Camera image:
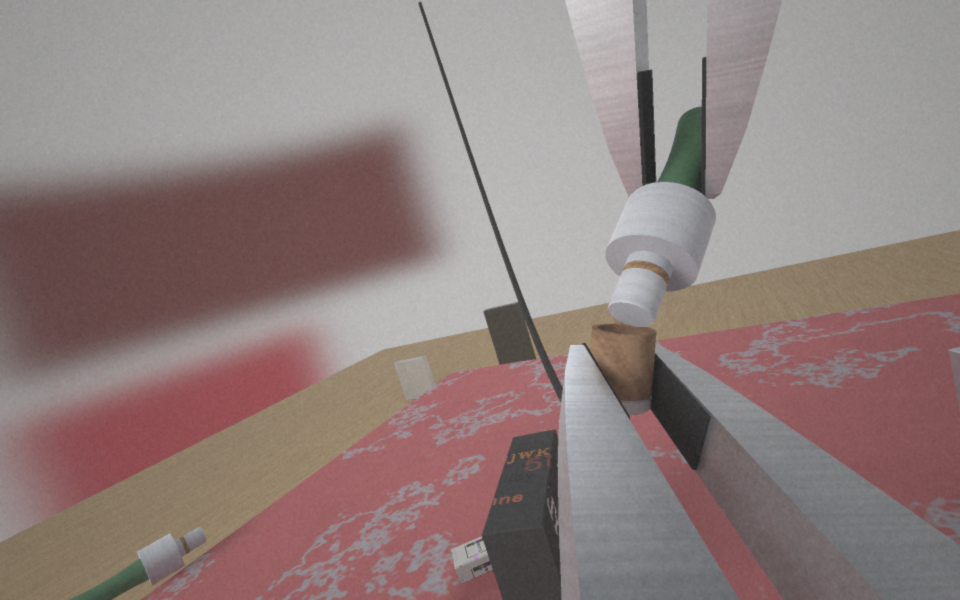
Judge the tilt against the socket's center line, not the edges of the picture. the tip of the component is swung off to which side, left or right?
left
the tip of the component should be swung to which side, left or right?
right
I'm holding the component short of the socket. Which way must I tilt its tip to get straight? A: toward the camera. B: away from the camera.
B
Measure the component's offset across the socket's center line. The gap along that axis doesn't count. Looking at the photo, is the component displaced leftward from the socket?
No
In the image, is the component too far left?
No
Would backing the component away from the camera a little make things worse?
No
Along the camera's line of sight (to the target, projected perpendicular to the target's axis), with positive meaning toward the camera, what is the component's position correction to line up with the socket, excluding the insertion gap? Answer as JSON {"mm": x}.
{"mm": -6}
